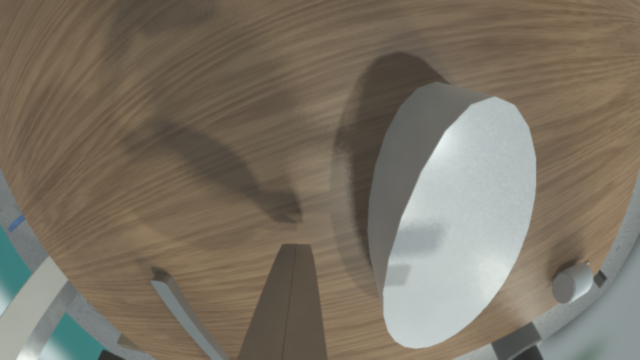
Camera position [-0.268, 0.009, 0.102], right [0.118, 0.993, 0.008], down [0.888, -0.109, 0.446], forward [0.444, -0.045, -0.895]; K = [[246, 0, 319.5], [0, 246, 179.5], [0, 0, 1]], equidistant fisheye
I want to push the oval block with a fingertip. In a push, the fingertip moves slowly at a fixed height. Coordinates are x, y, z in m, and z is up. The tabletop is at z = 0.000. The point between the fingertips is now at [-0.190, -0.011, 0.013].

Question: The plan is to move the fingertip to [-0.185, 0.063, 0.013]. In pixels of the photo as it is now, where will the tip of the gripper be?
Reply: [442, 234]

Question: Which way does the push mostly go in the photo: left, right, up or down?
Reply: right

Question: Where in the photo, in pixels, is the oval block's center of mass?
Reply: [442, 245]

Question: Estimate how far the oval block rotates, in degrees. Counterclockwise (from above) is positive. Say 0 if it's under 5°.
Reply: 0
